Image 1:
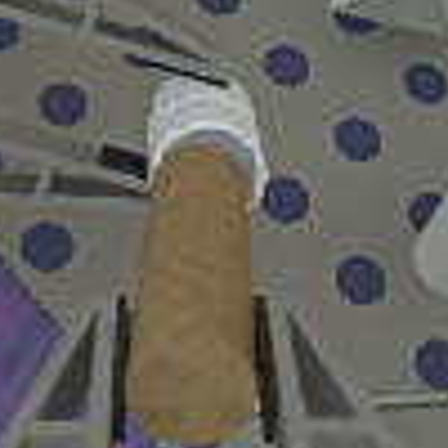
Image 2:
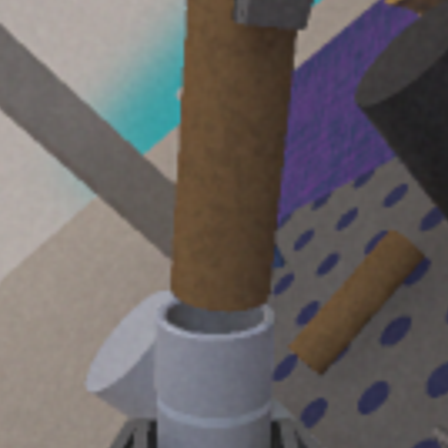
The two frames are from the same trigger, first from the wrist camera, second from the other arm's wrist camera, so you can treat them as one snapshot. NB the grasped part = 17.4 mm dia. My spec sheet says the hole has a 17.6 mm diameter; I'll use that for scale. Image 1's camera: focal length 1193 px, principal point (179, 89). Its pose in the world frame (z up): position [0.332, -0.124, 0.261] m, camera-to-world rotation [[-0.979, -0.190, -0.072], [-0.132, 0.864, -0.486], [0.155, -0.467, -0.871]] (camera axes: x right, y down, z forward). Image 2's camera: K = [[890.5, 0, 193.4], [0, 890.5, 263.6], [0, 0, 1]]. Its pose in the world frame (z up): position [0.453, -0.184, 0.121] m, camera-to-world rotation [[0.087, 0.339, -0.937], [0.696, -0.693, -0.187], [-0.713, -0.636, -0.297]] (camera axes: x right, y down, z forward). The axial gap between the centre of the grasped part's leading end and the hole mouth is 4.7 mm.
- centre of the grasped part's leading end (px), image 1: (199, 188)
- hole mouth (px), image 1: (208, 177)
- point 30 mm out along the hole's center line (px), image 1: (215, 246)
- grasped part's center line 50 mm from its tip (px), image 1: (192, 340)
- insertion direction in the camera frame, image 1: [-0.01, -0.29, 0.96]
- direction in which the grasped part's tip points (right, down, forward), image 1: [0.04, -0.34, 0.94]
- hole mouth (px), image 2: (215, 312)
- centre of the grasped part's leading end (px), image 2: (220, 290)
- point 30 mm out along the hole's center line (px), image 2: (216, 145)
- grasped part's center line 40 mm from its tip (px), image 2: (239, 57)
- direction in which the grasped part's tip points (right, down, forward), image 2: [-0.06, 0.93, 0.37]
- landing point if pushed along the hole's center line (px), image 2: (219, 315)
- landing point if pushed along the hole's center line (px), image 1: (198, 179)

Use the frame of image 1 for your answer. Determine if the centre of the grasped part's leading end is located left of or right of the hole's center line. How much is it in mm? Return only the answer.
left, 2 mm

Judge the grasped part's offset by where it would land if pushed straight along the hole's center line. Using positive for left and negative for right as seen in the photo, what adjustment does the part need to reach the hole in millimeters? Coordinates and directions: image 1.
-2 mm

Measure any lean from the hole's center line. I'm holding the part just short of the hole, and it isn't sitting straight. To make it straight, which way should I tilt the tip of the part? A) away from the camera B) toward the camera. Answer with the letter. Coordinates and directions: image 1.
A

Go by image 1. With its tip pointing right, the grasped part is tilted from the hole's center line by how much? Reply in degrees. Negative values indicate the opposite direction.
3

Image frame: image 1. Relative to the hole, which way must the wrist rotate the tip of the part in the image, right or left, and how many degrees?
Left, 3 degrees

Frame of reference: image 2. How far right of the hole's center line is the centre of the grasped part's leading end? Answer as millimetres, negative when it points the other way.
1

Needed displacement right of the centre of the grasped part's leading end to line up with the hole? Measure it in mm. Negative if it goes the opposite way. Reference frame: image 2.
-1
